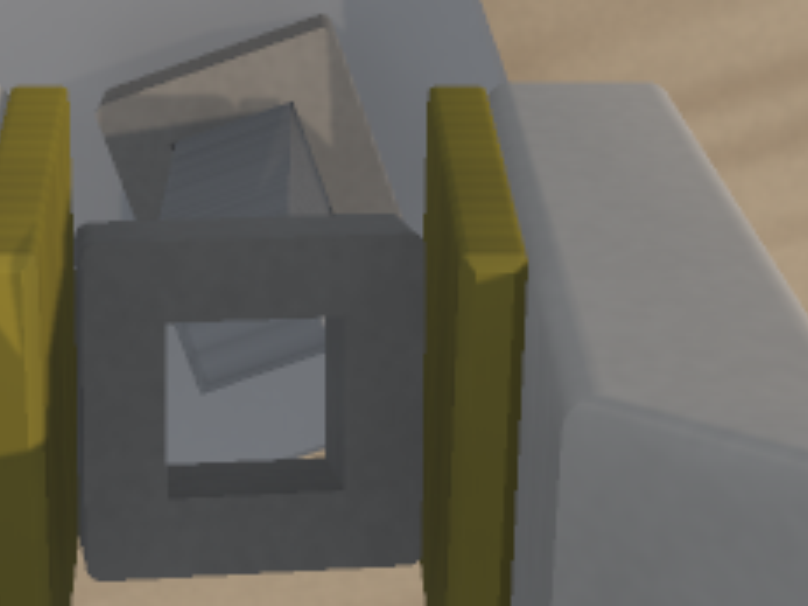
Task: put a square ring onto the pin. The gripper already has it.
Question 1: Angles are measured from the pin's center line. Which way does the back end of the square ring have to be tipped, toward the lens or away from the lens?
Away from the lens

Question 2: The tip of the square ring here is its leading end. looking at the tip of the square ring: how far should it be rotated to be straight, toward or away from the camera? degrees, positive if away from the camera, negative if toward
-4°

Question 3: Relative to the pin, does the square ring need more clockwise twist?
No.

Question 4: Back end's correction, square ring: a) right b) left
b

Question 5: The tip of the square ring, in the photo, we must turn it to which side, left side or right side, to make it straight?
right

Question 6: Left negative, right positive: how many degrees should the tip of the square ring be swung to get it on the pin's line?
9°
